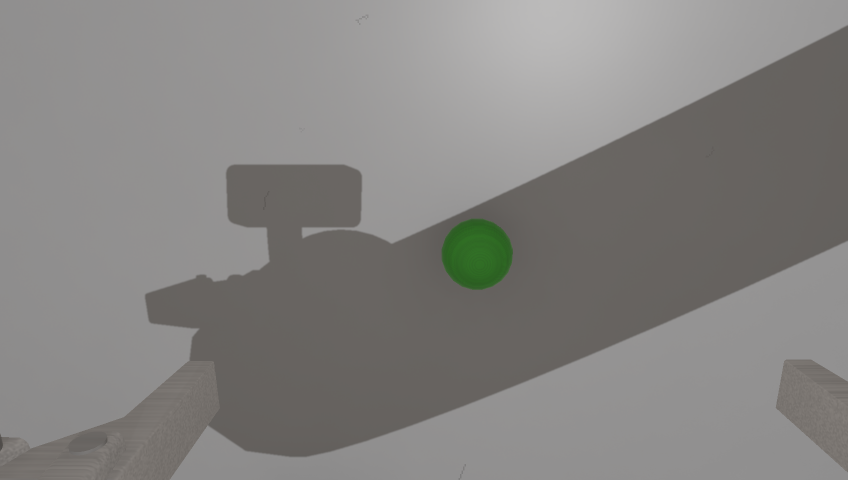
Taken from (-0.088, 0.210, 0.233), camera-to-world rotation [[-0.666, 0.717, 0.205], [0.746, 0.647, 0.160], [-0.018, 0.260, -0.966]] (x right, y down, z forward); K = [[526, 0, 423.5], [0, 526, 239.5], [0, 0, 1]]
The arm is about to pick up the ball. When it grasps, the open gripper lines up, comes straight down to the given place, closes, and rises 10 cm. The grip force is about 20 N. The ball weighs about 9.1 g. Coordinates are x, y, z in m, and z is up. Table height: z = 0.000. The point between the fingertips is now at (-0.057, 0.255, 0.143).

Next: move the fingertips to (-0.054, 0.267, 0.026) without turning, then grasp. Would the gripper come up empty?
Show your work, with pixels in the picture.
Open fingertips: (349, 259) and (611, 258)
Their height above the table: 0.026 m
Way in: clear.
The fingers overlap it by 0.005 m from their tips.
They meet a corner or a slope.
That's too steep for friction to hold.
Answer: Yes
